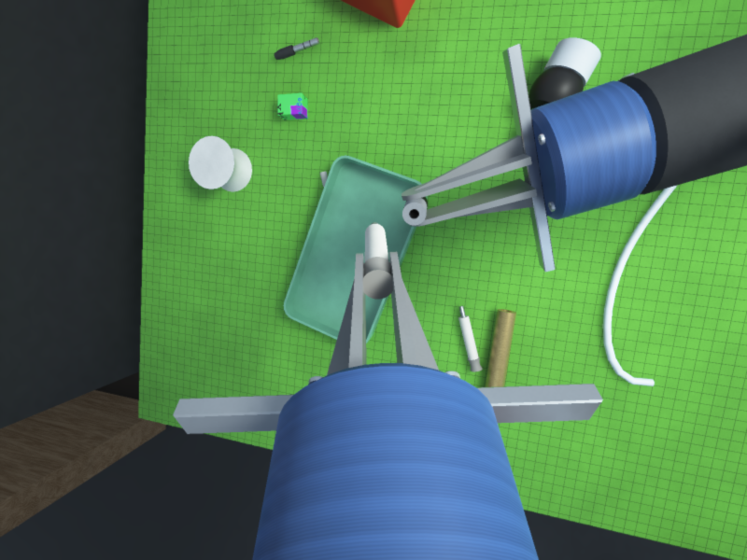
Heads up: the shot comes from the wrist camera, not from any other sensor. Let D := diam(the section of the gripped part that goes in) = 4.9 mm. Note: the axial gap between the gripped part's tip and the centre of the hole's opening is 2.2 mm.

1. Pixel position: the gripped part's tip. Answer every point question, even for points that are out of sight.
(374, 226)
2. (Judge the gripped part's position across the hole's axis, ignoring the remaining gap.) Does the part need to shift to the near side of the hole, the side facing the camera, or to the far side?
near
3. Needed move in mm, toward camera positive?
13.9 mm
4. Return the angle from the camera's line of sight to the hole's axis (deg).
17
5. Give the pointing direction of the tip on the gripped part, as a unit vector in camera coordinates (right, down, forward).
[0.00, -0.45, 0.89]
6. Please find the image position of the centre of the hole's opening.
(414, 214)
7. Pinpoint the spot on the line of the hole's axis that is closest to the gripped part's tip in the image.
(413, 215)
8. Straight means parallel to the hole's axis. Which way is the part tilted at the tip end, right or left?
Left
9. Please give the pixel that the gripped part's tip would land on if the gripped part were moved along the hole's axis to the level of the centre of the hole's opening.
(375, 225)
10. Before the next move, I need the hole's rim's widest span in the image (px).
10
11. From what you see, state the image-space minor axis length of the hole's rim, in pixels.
10
